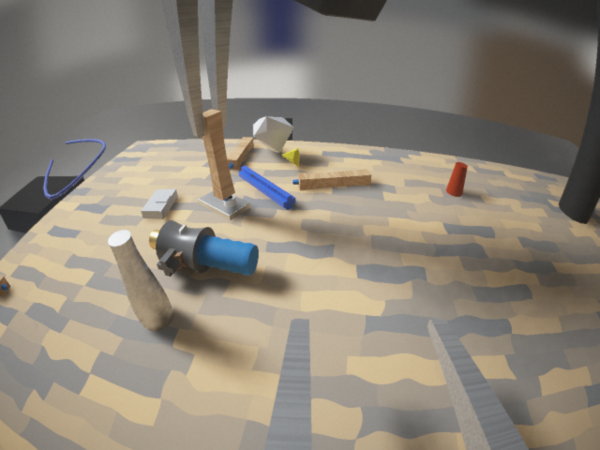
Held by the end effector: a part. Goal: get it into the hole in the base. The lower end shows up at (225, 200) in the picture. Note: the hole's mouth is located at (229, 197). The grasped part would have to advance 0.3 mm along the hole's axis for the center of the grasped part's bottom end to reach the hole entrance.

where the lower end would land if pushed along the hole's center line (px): (225, 200)
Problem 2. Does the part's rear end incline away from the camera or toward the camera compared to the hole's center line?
toward
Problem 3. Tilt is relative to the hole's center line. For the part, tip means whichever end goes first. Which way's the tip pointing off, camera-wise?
Away from the camera.
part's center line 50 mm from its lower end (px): (215, 148)
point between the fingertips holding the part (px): (210, 132)
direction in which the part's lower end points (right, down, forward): [0.04, 0.77, 0.64]
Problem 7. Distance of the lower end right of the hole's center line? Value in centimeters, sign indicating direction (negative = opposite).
-0.35
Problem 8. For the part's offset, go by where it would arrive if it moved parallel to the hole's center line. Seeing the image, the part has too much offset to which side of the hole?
The left
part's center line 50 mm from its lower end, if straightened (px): (218, 147)
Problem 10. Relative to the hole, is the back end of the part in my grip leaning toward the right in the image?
No
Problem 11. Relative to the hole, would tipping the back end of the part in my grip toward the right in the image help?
Yes
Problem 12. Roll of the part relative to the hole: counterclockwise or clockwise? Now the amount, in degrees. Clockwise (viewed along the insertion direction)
Unclear from this view: somewhere between 35 degrees clockwise and 41 degrees counterclockwise. A closer look or another angle would help.
